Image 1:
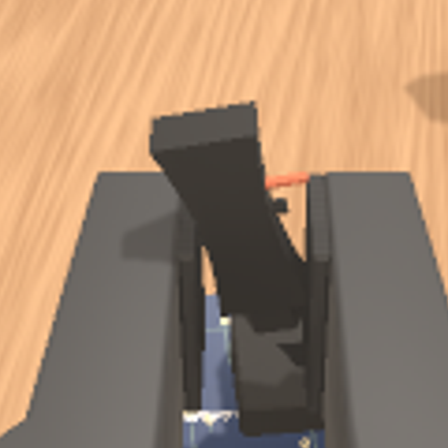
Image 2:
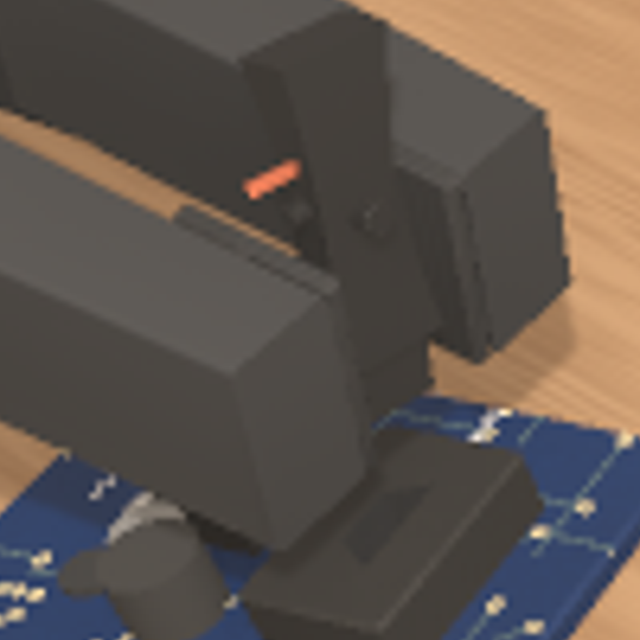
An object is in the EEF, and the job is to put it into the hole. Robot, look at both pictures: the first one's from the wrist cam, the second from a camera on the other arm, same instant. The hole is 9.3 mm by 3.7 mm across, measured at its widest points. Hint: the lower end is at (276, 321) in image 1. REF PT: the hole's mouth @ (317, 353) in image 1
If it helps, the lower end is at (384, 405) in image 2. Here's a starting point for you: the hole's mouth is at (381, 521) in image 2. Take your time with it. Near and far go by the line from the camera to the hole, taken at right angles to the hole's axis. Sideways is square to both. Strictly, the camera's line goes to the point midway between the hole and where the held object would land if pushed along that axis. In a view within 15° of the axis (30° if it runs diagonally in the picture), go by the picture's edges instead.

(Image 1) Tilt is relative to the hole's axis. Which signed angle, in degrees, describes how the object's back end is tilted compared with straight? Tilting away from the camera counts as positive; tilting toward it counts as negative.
-3°

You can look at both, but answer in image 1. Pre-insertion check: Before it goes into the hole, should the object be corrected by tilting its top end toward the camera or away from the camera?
Its top end should be tilted 3° away from the camera.
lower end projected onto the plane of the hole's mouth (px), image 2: (418, 472)

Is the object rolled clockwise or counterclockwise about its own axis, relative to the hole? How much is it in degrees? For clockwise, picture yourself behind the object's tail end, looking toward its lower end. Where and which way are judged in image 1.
clockwise, 7 deg

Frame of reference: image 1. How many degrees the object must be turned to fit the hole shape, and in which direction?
7° counterclockwise

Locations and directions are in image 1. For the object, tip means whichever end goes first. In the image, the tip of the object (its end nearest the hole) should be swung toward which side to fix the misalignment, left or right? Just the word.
left

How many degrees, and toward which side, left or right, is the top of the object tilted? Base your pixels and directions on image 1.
15 degrees, left
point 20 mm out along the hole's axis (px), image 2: (288, 344)
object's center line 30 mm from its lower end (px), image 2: (319, 67)

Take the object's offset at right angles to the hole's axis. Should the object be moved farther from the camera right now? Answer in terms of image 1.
Yes
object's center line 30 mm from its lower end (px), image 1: (209, 143)
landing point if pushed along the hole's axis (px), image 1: (272, 359)
